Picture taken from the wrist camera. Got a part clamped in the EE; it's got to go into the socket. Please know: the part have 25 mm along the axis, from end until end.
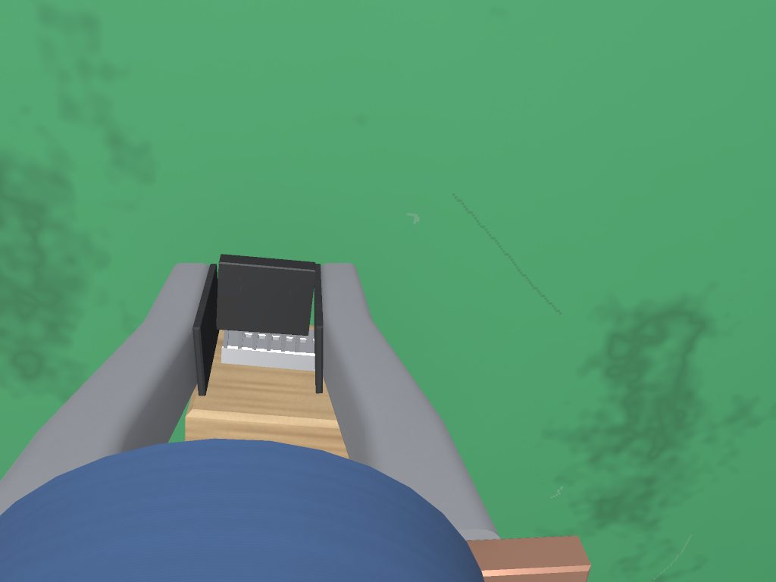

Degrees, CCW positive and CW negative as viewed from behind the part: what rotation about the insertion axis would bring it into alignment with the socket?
-2°
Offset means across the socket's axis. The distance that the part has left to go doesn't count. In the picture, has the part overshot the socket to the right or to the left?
It has overshot to the left.
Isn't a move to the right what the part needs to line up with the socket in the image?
Yes
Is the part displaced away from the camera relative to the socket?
No
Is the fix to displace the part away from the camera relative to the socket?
Yes
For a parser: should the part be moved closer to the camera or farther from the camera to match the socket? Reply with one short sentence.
It should be moved farther from the camera.
